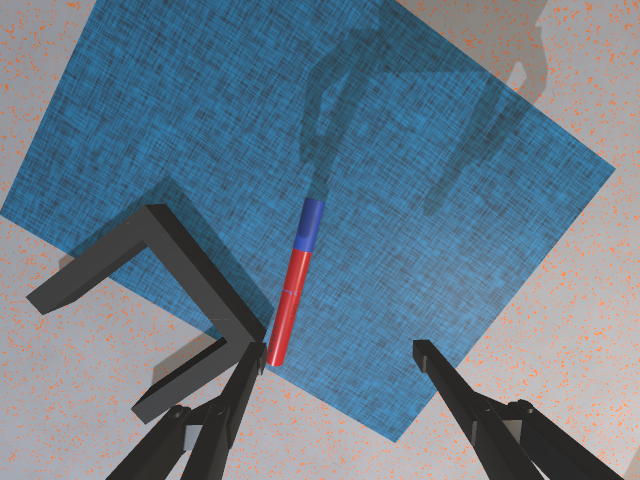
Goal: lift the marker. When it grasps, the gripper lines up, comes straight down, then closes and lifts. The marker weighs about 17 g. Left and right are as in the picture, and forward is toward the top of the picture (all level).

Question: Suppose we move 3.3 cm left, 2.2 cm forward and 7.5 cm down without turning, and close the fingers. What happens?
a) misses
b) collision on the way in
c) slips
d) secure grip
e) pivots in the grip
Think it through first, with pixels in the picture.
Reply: Open fingertips: (244, 272) and (341, 271)
Their height above the table: 0.6 cm
Way in: clear.
The fingers overlap it by 1.0 cm from their tips.
Width at the pads: 1.7 cm
Once gripped, the pads press on it about 5° from head-on.
Weight: about 17 g
Center of mass: (293, 283), 1.0 cm horizontally from the middle of where it's gripped
The pads can hold that.
Answer: d

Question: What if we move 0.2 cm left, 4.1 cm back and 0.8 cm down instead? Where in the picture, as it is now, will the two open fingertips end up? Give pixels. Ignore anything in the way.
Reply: (268, 406) and (400, 404)

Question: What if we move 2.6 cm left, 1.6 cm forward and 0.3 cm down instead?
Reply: (219, 320) and (364, 317)

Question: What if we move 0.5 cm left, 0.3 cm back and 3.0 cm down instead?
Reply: (268, 328) and (388, 326)

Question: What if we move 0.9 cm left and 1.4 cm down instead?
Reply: (256, 337) and (388, 334)

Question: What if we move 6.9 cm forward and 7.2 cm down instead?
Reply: (282, 214) and (384, 213)

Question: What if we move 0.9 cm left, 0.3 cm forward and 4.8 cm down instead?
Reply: (268, 308) and (377, 306)
